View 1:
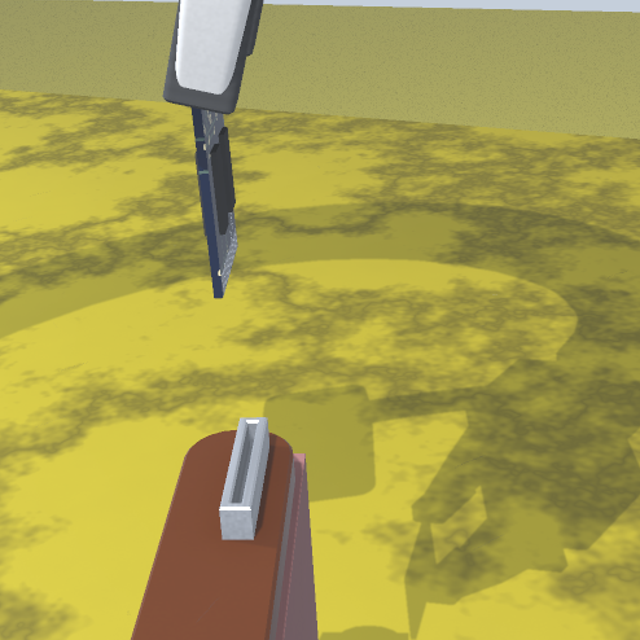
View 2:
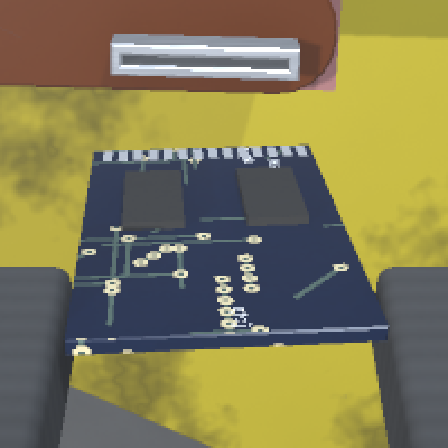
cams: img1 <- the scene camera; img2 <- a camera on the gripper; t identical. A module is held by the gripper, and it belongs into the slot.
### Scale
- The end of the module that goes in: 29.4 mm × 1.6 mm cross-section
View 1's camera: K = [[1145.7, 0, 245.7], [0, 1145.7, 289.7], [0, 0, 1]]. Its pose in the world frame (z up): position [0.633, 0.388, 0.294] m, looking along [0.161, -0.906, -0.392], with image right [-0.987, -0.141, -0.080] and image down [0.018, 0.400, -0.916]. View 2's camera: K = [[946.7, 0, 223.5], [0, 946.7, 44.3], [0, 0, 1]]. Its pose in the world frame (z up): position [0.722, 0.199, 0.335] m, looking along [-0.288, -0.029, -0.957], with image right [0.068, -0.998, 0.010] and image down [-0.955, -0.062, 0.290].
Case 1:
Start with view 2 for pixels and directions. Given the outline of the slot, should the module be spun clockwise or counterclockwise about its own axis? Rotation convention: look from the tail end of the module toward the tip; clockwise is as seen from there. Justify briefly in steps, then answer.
Across its tip, its midline runs from [94, 156] to [308, 149]
Matched to the slot, that would run from [93, 152] to [308, 153]
So it's rolled about 2° counterclockwise
So: Clockwise
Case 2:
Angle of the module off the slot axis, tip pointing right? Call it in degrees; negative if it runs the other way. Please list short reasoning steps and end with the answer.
Tip at [202, 152]
30 mm back along its center line: [216, 257]
If it were straight, that would be at [198, 265]
The difference has a component of 18.0 px right
At about 9.4 px/mm, that's 18.0 / 9.4 = 1.9 mm
Its tail end leans asin(1.9 / 30) = 4° that way, so its tip points left
So: -4
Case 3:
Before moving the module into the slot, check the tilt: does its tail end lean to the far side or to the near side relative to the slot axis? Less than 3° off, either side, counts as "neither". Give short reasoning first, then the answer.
Tip at [202, 152]
30 mm back along its center line: [216, 257]
If it were straight, that would be at [198, 265]
The difference has a component of 7.6 px to the near side
At about 8.37 px/mm, that's 7.6 / 8.37 = 0.9 mm
Its tail end leans asin(0.9 / 30) = 2° that way, so its tip points to the far side
So: neither
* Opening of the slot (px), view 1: [244, 459]
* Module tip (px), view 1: [226, 271]
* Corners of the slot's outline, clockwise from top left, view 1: [247, 421], [257, 421], [241, 502], [230, 502]
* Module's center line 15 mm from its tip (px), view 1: [217, 192]
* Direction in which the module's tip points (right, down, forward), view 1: [0.10, 0.94, 0.33]
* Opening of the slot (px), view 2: [205, 62]
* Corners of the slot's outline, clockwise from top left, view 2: [121, 55], [289, 60], [288, 70], [121, 65]
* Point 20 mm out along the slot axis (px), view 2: [204, 102]
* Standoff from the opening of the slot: 40.2 mm
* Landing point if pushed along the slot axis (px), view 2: [204, 62]
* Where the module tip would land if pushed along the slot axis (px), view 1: [244, 459]
